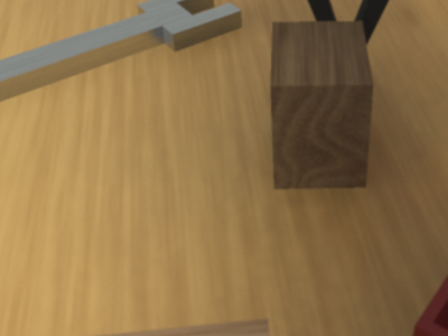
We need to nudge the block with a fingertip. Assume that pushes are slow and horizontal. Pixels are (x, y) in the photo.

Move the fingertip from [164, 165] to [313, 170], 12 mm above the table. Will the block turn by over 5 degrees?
Yes.

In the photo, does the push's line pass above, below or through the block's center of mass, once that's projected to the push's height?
Below it

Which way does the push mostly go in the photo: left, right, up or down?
right
